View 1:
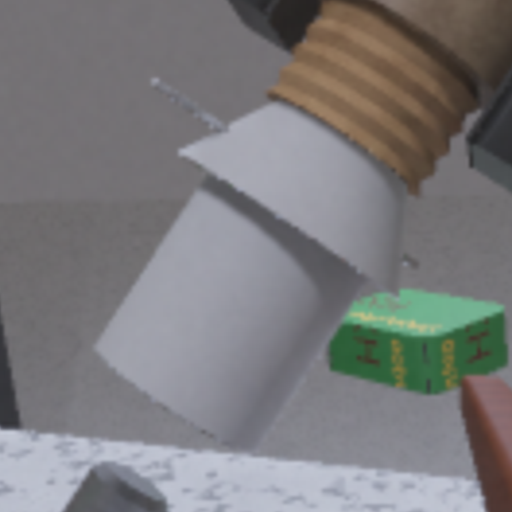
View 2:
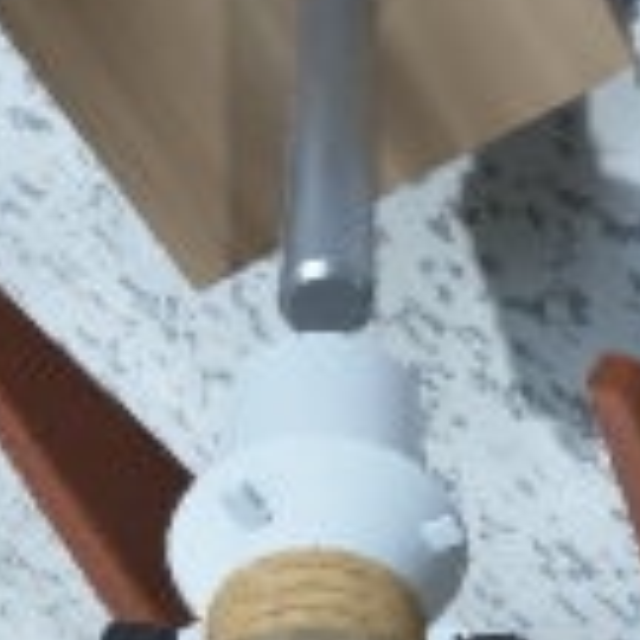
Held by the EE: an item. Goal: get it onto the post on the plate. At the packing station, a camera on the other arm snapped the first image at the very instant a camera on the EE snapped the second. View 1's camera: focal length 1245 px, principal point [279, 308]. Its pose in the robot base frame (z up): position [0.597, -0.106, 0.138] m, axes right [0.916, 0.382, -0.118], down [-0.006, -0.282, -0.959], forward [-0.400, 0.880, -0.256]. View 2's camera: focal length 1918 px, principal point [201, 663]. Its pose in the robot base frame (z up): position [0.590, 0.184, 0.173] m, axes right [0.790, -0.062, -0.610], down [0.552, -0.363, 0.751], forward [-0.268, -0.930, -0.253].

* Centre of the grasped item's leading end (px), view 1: [175, 399]
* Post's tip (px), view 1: [137, 480]
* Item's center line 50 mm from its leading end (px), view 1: [429, 11]
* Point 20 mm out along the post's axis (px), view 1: [233, 333]
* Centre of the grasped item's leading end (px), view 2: [322, 415]
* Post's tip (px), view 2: [326, 308]
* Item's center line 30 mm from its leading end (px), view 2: [316, 608]
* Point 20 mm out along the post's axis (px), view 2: [323, 421]
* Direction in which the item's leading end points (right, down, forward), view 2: [0.07, -0.69, 0.72]
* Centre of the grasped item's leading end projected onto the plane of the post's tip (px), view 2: [324, 354]
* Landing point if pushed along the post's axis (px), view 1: [120, 483]
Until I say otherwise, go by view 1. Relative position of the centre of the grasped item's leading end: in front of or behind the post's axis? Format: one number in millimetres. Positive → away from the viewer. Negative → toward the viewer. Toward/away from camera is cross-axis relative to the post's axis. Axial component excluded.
-5.8
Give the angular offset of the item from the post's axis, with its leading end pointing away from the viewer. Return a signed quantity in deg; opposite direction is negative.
0
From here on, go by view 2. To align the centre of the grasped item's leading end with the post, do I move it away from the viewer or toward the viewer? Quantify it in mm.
Toward, 6.0 mm
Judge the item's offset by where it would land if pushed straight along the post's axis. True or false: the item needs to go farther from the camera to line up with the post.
False
